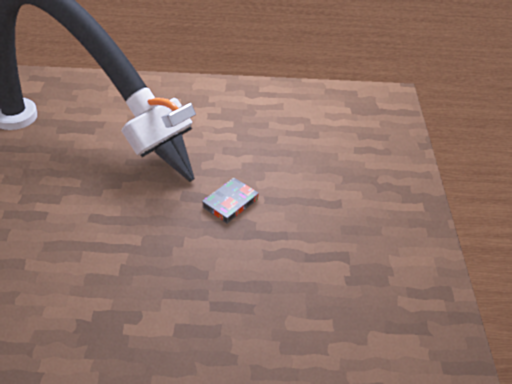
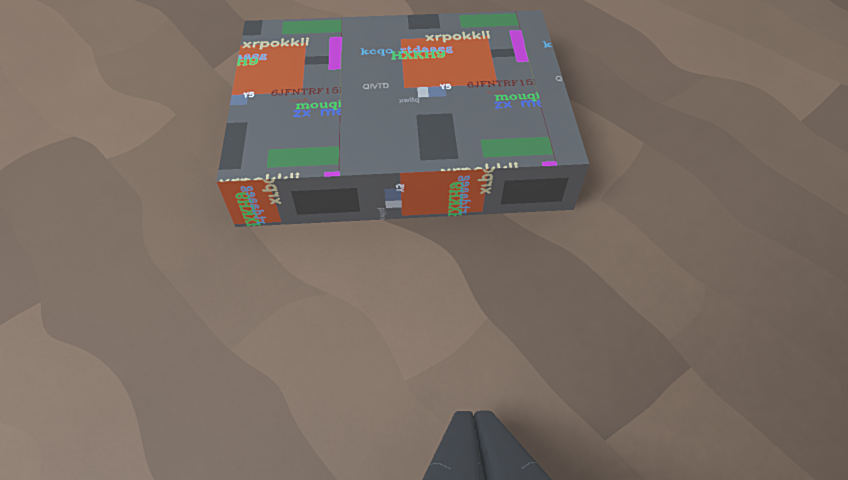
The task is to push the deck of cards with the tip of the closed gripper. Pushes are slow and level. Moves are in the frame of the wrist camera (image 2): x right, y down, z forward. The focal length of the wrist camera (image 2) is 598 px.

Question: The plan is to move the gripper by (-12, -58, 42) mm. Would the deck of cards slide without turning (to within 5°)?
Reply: Yes

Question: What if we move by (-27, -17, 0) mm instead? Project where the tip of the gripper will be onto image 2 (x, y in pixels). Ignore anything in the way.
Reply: (329, 350)
